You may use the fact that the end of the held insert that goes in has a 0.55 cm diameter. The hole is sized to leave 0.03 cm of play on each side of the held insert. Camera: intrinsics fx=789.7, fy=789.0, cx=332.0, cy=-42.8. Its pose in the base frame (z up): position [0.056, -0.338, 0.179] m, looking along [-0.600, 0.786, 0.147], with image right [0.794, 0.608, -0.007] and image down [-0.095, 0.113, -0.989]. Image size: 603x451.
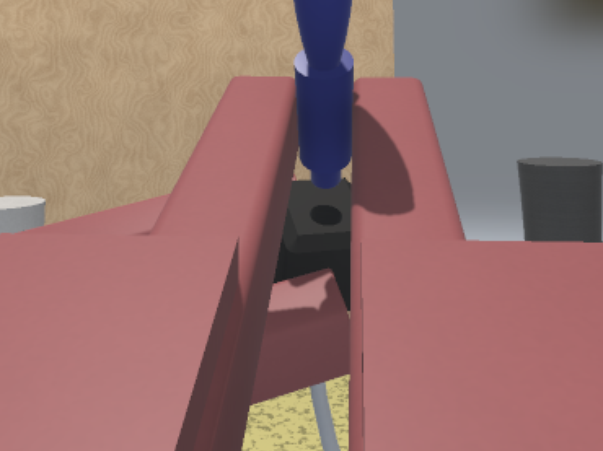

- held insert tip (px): [325, 178]
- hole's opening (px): [326, 215]
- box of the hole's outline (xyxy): [309, 204, 342, 225]
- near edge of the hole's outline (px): [324, 225]
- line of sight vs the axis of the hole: 54°
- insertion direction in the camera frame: [-0.13, 0.94, 0.31]
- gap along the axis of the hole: 9 mm
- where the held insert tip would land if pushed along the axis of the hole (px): [319, 219]
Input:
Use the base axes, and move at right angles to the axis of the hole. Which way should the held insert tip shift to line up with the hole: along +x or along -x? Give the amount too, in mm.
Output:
0 mm
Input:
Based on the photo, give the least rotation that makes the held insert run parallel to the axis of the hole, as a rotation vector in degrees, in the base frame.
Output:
[-12, -1, 5]
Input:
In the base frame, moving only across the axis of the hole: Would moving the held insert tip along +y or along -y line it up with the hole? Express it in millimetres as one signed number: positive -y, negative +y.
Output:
-2
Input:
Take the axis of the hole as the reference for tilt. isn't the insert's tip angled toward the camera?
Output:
no
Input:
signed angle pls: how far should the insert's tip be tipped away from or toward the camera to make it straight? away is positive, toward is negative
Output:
-11°
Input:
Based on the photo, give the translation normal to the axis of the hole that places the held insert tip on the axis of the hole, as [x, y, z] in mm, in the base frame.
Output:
[0.1, 1.7, 0.5]
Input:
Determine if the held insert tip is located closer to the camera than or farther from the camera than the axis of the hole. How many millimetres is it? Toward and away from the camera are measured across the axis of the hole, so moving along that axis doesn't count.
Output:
2 mm closer
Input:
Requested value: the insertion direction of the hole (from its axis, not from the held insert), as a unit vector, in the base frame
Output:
[-0.38, 0.27, -0.88]
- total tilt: 13°
